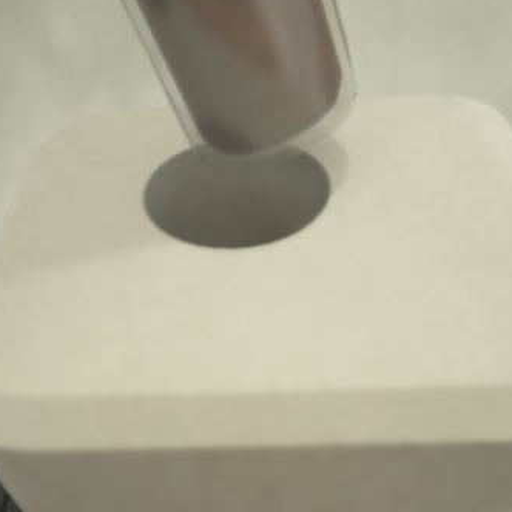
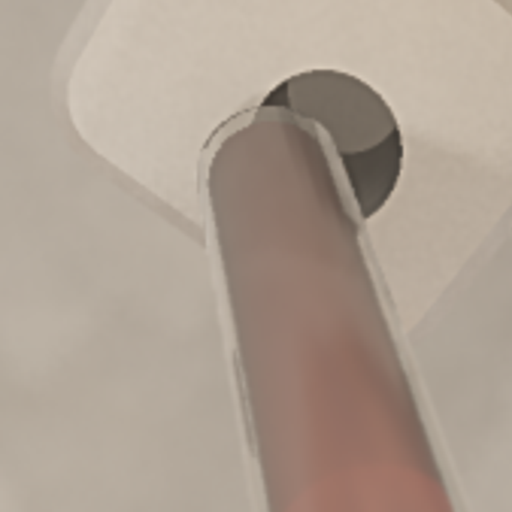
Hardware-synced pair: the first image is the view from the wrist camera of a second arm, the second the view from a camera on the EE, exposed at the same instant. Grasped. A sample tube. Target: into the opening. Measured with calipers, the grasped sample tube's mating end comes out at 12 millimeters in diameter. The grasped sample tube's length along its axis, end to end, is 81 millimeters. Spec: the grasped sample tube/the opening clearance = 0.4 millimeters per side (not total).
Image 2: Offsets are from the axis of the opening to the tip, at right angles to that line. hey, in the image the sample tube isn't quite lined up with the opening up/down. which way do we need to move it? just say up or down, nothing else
up
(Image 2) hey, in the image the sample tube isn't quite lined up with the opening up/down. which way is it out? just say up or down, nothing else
down
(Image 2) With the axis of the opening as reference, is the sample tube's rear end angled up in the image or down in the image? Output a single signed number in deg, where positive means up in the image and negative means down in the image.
-15
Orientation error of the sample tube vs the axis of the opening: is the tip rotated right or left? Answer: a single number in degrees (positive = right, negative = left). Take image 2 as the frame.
-12
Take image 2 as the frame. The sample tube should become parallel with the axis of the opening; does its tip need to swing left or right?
right
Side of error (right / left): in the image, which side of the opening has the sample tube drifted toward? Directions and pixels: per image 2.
Left
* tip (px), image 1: (277, 125)
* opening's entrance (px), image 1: (236, 188)
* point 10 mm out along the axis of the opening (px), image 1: (223, 34)
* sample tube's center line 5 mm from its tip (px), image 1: (250, 54)
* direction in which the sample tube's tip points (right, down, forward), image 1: [0.38, 0.66, 0.65]
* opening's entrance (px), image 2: (325, 152)
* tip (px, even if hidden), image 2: (268, 172)
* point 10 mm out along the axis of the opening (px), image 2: (317, 176)
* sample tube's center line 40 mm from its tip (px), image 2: (352, 483)
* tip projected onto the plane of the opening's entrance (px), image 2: (271, 166)
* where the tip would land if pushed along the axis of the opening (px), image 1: (278, 156)
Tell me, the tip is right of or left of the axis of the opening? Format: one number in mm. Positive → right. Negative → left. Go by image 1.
3.0
